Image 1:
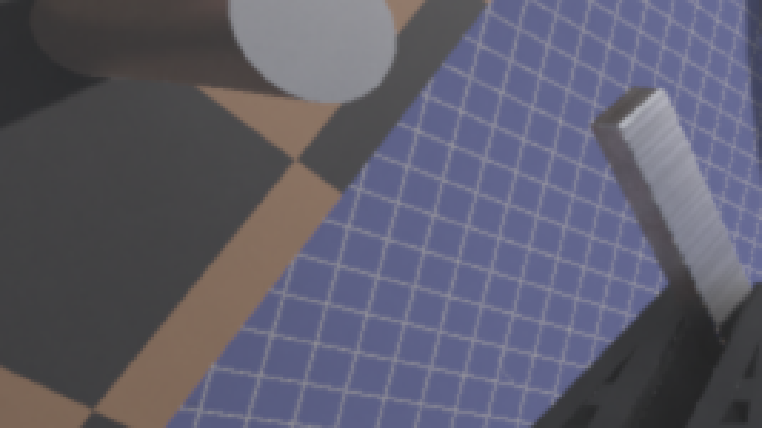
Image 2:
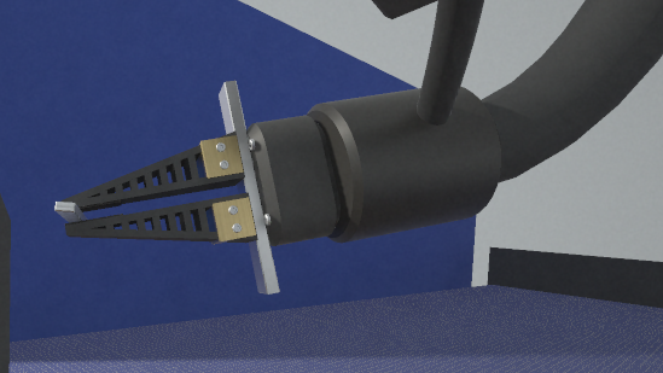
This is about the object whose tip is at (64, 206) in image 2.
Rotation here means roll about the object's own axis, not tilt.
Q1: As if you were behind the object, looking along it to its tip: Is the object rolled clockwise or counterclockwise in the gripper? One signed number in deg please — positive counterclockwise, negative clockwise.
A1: 14

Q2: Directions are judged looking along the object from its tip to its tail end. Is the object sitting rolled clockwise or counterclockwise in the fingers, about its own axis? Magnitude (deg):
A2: Clockwise, 14 degrees

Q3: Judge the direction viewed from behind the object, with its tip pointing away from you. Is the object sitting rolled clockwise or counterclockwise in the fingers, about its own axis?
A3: Counterclockwise

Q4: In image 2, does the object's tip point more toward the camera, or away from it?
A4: Toward
